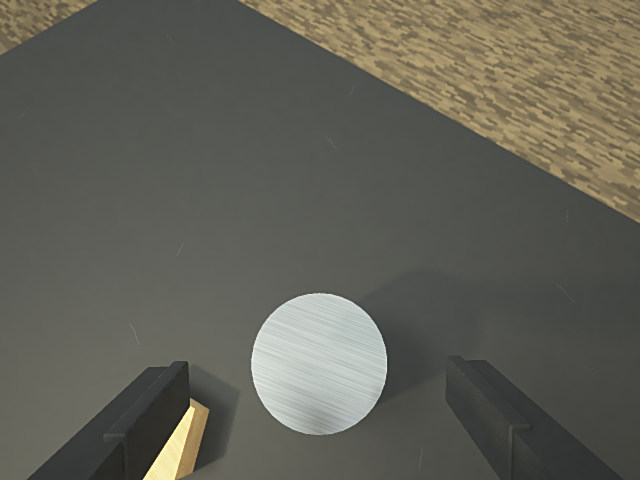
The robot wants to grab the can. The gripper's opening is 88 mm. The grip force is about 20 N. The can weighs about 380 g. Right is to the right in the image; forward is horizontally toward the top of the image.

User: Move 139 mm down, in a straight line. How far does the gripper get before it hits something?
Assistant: All the way

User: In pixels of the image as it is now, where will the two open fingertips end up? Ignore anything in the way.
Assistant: (254, 400) and (382, 397)

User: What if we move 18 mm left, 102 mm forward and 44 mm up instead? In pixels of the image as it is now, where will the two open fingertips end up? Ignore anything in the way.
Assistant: (143, 66) and (390, 64)

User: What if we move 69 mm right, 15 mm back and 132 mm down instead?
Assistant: (357, 424) and (491, 421)

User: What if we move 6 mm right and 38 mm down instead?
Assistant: (232, 390) and (432, 386)
